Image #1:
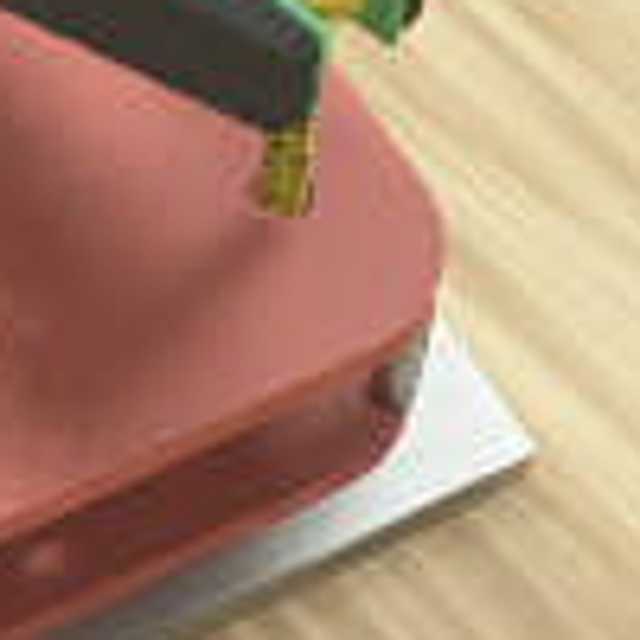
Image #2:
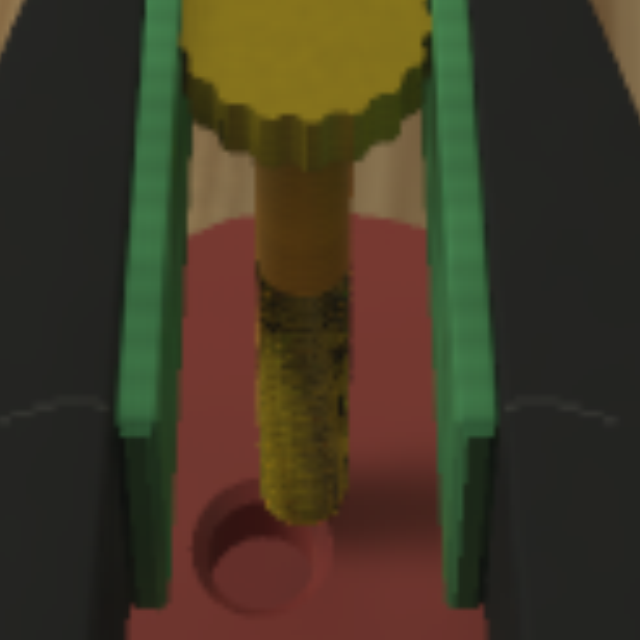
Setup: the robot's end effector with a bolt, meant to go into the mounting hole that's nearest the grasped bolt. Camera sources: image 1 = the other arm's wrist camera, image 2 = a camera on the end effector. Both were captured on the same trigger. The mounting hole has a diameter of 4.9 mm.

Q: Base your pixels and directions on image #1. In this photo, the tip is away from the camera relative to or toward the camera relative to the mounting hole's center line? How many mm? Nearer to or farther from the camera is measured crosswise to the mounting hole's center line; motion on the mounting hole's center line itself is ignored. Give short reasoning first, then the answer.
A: Image #1: tip at x=280, y=200, mounting hole at x=278, y=193
Image #2: tip at x=304, y=485, mounting hole at x=261, y=546
Let g be the gap along the axis, d the offset away from image #1's camera, and s the offset to the right in image #1
s ≈ 0.2 mm
In image #1 it looks -0.6 mm out along the axis: 0.6 g + 0.8 d = -0.6
In image #2 it looks 2.4 mm out along the axis: 0.47 g - 0.47 d + 0.75 s = 2.4
Solving: g = 2.3 mm, d = -2.5 mm
=> toward, 2.5 mm
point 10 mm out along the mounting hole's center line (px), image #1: x=288, y=125
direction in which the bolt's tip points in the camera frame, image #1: [-0.02, 0.56, 0.83]
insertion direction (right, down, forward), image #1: [-0.02, 0.56, 0.83]
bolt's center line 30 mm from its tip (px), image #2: x=303, y=54
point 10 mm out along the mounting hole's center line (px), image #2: x=259, y=423
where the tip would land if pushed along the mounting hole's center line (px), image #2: x=304, y=512
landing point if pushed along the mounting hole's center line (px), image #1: x=278, y=215
